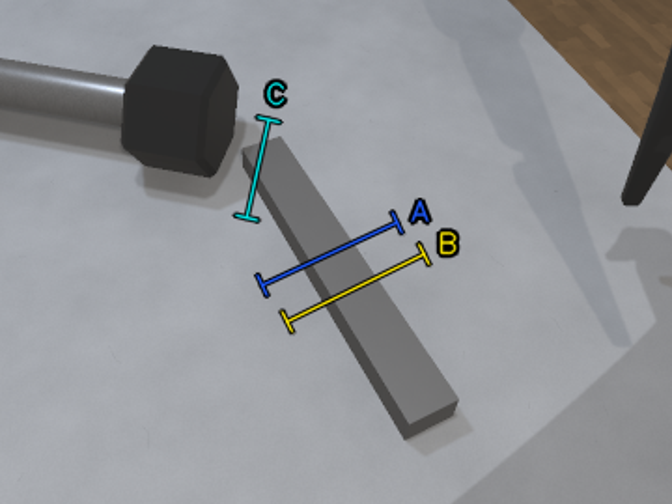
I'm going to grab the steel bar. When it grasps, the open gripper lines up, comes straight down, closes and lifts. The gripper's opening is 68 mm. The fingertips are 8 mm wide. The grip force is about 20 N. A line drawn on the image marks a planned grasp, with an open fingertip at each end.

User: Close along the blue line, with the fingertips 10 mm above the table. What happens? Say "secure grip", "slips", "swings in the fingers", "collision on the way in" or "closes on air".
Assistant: secure grip
